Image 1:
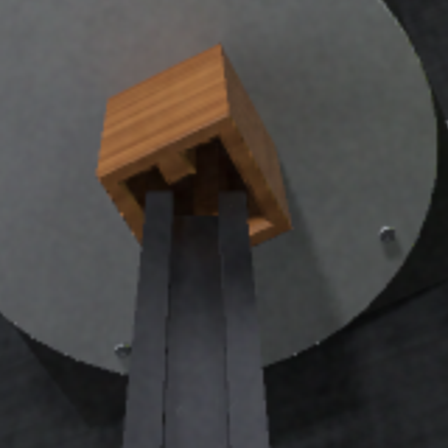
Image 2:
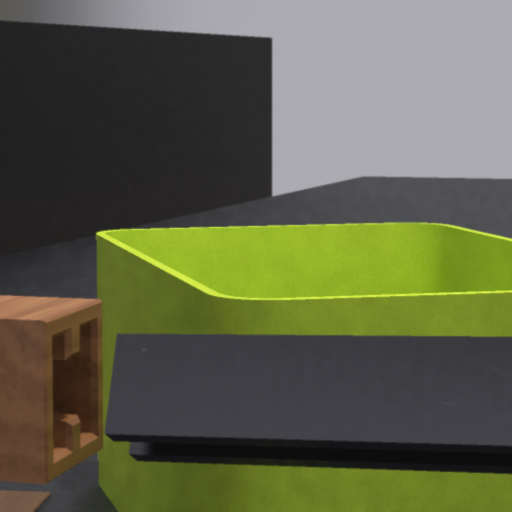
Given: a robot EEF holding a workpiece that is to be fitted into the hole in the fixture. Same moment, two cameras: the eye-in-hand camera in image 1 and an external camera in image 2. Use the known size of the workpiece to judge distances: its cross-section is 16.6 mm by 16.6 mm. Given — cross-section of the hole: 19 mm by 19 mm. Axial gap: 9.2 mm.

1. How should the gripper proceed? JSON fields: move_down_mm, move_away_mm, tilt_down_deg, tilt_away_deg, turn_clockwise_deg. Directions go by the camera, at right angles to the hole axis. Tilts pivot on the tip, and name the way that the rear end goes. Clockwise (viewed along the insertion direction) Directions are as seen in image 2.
{"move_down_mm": -1.2, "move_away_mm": 0.5, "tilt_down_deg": 2, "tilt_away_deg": 1, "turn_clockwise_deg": -27}
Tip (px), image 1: (196, 235)
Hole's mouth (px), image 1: (196, 203)
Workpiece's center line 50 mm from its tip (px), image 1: (196, 418)
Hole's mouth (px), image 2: (76, 388)
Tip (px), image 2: (127, 398)
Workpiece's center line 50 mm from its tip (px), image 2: (434, 404)
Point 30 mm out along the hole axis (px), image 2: (251, 398)
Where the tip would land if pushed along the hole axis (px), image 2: (74, 395)
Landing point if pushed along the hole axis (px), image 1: (195, 210)

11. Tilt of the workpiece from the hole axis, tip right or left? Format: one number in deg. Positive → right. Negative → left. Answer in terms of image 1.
+1

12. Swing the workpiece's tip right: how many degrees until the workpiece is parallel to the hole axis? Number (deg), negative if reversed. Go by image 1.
-1
